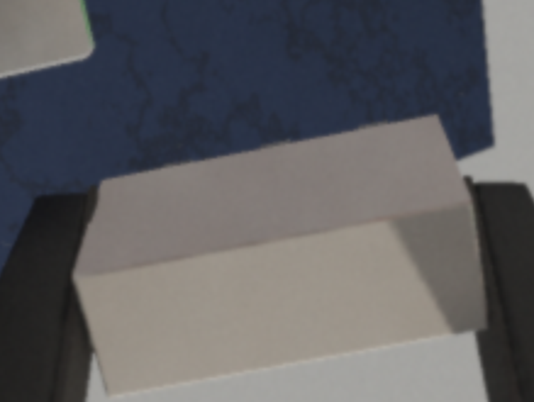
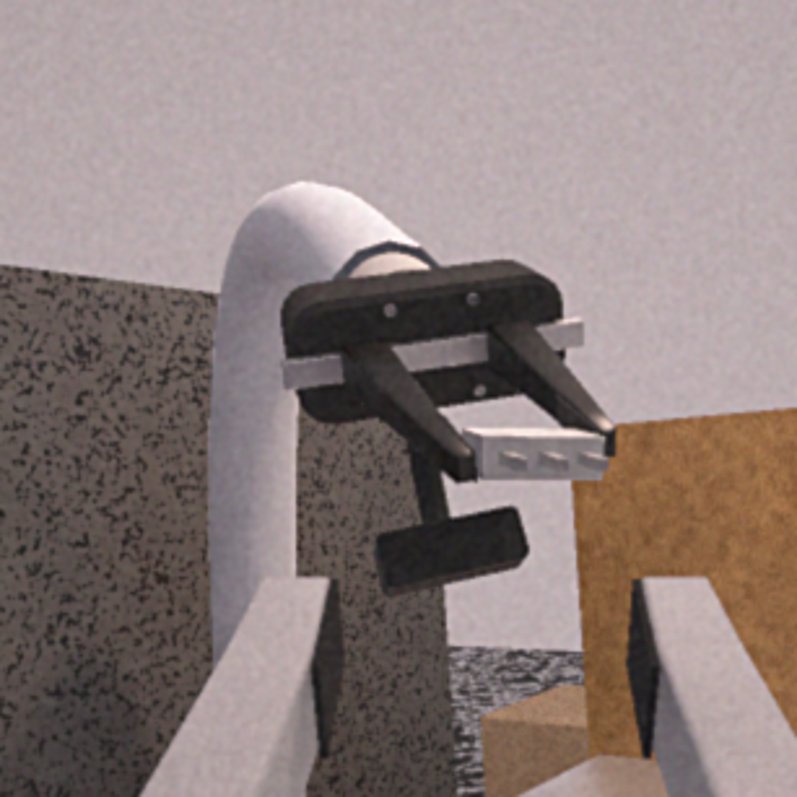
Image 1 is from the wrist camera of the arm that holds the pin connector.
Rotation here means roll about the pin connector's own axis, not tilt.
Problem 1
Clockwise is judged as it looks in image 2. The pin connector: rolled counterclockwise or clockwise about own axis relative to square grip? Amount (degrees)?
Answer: Clockwise, 10°
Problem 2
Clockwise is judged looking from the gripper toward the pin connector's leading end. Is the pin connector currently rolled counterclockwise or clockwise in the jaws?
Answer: Counterclockwise
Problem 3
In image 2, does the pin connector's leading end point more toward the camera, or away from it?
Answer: Toward
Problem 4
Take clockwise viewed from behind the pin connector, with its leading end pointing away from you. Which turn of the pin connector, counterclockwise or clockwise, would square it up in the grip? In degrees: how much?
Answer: Clockwise, 10°
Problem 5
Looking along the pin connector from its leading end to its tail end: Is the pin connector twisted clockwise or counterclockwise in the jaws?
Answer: Clockwise
